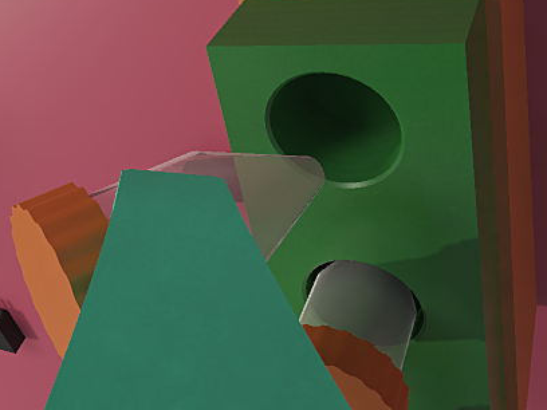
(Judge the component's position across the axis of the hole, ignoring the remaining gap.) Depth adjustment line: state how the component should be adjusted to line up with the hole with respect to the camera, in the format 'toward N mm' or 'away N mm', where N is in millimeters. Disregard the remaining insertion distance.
away 5.4 mm

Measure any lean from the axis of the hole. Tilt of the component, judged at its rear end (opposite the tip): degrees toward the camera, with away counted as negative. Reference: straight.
-8°

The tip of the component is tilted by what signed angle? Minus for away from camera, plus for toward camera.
+8°

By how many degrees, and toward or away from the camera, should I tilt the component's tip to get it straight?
8 degrees, away from the camera.

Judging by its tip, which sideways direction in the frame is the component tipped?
Right

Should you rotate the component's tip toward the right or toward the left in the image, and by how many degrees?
Toward the left, 31°

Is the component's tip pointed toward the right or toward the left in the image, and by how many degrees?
Toward the right, 31°
